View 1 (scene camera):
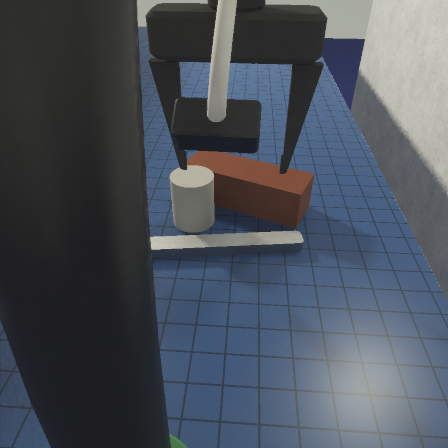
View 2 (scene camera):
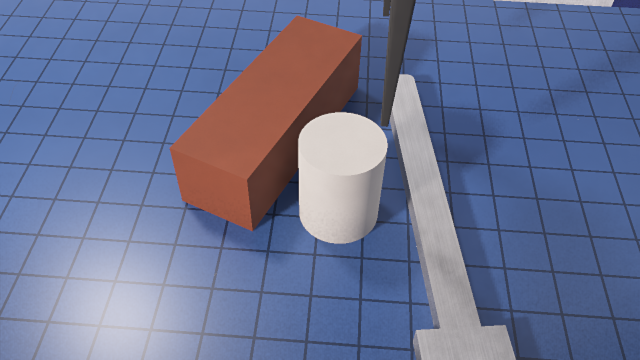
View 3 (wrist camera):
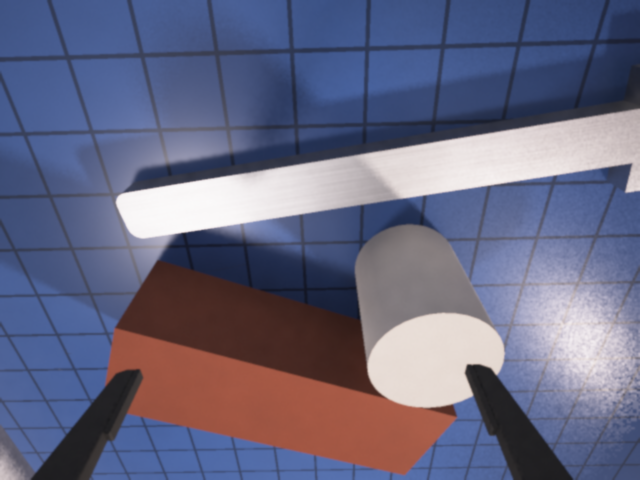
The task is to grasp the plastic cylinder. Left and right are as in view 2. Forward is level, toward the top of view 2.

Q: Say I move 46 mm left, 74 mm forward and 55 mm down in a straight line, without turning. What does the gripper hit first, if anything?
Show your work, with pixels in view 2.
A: Path of the gripper's tip: (385, 63) to (313, 61)
Height above the table: 89 mm to 34 mm
After 42 mm, a finger hits the plastic cylinder at (351, 114).
Answer: The plastic cylinder
